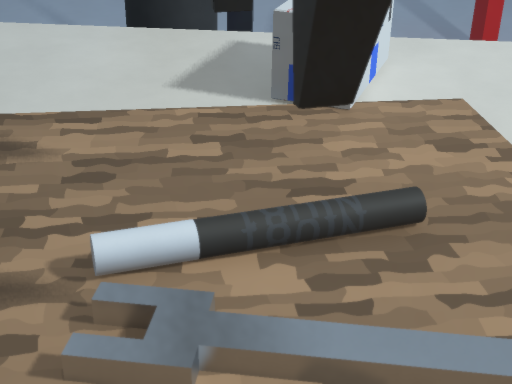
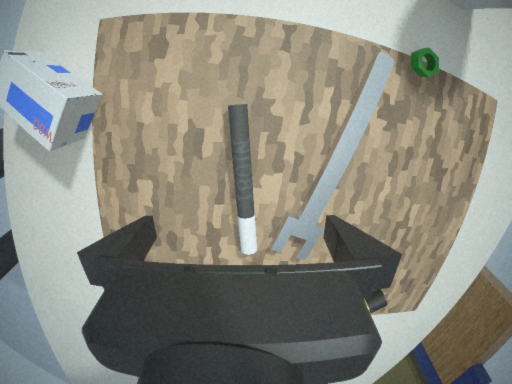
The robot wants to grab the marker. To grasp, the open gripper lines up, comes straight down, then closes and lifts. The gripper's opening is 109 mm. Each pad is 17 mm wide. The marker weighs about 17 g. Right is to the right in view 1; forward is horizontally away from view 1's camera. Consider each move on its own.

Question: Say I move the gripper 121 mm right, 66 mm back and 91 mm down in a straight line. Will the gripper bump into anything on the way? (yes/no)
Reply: yes

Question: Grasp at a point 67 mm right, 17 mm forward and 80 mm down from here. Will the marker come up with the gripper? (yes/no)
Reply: yes
